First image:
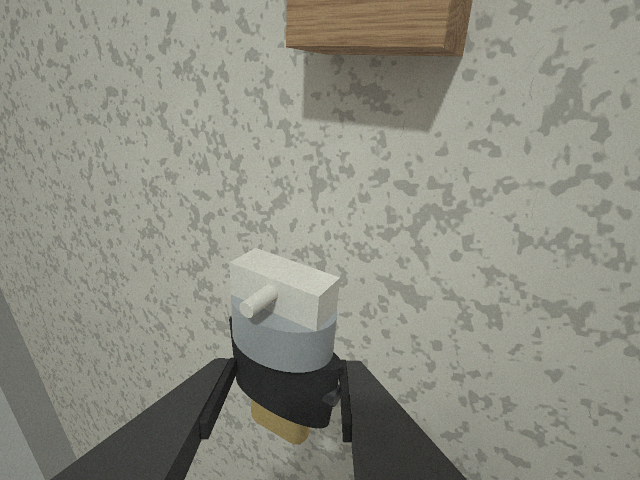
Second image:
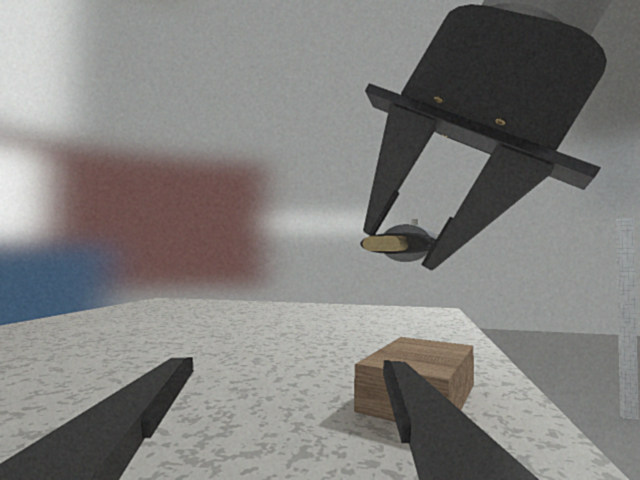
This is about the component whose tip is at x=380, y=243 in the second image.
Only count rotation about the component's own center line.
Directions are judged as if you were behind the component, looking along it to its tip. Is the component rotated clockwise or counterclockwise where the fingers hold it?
clockwise

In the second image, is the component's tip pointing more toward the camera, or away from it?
toward

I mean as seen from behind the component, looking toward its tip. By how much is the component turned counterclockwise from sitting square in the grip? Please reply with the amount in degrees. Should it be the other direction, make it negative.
-29

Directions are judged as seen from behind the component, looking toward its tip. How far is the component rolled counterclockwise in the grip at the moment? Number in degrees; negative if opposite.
-29
